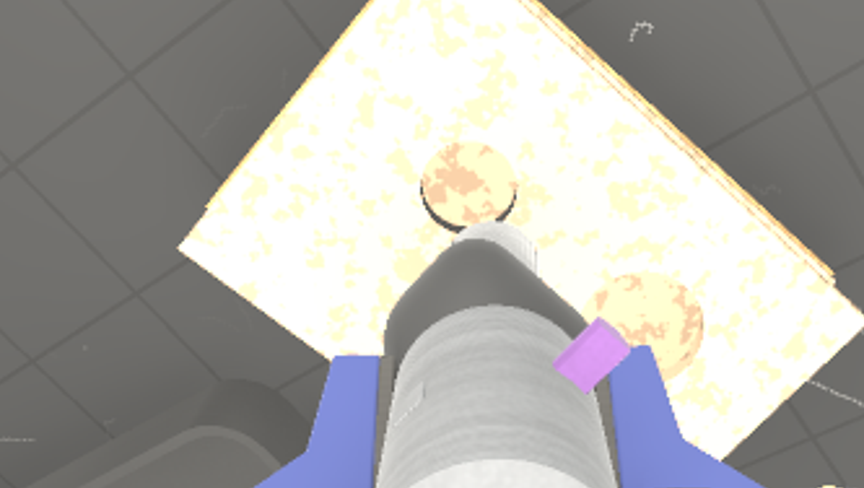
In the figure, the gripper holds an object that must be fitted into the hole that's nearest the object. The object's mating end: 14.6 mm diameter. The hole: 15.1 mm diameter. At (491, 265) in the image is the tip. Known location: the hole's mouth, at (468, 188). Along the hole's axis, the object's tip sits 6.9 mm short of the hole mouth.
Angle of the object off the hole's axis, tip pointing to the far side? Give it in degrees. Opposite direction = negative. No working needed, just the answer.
2
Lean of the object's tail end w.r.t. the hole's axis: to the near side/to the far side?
Near side
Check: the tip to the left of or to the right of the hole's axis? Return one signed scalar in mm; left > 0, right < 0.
-3.6
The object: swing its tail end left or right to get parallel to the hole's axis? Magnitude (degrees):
0 degrees
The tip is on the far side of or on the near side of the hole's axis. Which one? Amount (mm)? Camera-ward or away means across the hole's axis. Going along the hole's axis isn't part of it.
10.2 mm to the far side
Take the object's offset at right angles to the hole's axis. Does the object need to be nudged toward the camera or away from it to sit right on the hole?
Toward it
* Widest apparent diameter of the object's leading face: 90 px
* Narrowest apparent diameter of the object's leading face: 86 px
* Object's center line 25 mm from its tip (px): (492, 323)
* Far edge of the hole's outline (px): (468, 234)
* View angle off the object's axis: 18 degrees
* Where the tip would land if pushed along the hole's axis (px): (491, 250)
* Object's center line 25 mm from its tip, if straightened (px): (493, 330)
